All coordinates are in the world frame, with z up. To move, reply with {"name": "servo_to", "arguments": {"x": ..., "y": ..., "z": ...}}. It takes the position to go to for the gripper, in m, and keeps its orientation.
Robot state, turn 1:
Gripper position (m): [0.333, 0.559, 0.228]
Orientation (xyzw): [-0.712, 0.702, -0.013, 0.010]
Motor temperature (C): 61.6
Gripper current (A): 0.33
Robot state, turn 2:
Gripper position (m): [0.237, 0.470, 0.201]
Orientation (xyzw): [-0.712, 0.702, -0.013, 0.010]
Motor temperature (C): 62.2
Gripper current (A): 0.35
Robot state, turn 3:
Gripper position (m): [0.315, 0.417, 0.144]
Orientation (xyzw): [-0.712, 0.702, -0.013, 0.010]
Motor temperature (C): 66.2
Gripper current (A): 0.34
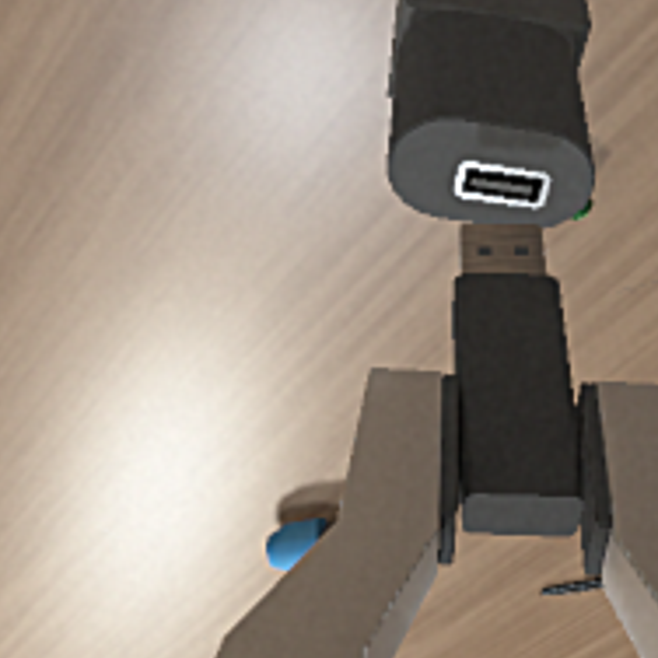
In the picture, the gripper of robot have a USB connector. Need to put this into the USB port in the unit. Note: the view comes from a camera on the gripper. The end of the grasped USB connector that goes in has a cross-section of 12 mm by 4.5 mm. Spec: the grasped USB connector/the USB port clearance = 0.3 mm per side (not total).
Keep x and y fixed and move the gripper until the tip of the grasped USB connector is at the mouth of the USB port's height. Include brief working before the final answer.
Now at [0.315, 0.417, 0.144]
Move by [0.000, 0.000, -0.013]
x: 0.315 + 0.000 = 0.315
y: 0.417 + 0.000 = 0.417
z: 0.144 - 0.013 = 0.131
Final answer: {"name": "servo_to", "arguments": {"x": 0.315, "y": 0.417, "z": 0.131}}
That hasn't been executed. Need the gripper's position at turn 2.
[0.237, 0.470, 0.201]
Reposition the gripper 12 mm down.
{"name": "servo_to", "arguments": {"x": 0.315, "y": 0.417, "z": 0.132}}
